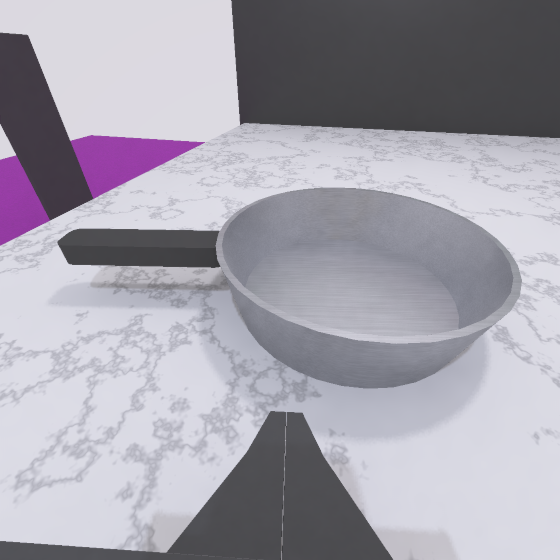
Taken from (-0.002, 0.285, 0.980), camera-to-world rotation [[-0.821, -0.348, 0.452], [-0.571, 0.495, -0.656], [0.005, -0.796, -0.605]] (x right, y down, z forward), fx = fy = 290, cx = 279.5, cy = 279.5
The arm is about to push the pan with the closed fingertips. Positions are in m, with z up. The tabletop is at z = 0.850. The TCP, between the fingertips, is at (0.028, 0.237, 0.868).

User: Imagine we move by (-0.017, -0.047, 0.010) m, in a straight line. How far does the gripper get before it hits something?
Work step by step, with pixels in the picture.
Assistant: Path of the gripper's tip: (286, 420) to (376, 347)
Height above the table: 0.018 m to 0.027 m
After 0.034 m, a finger hits the pan at (349, 360).
Answer: About 0.034 m
